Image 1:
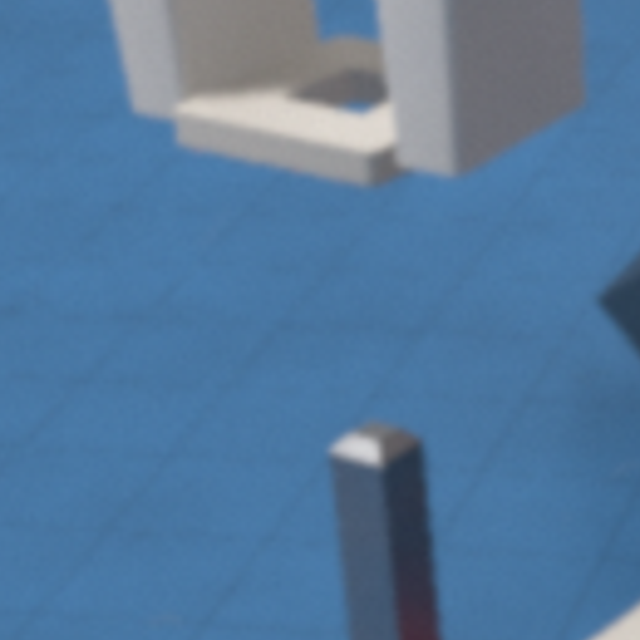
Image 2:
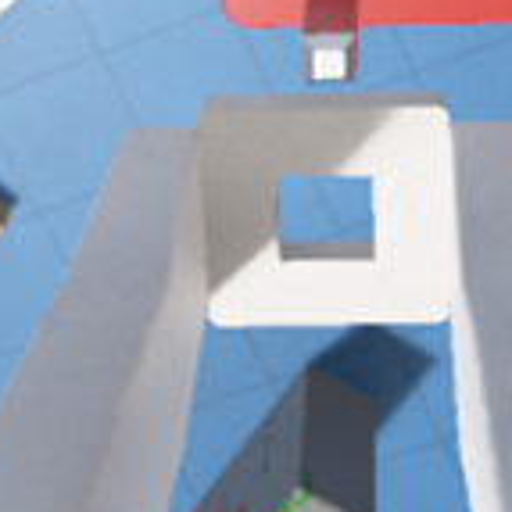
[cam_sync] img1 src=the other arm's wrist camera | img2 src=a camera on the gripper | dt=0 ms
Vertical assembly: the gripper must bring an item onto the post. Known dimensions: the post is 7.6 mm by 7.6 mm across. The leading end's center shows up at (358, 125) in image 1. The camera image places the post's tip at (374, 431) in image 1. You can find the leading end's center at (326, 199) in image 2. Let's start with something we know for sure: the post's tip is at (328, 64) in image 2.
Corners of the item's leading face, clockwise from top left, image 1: (173, 145), (343, 68), (540, 106), (376, 190)
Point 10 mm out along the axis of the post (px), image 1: (366, 351)
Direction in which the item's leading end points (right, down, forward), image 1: [0.03, 0.92, 0.38]
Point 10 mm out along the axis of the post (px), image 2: (326, 99)
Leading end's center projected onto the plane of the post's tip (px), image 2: (334, 55)
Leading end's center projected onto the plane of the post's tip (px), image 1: (388, 427)

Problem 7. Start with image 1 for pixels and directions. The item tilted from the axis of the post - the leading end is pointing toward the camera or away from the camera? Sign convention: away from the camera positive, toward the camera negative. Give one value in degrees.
0

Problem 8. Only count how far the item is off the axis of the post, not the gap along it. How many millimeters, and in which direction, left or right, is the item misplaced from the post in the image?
1.6 mm, right

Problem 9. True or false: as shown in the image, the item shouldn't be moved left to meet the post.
False
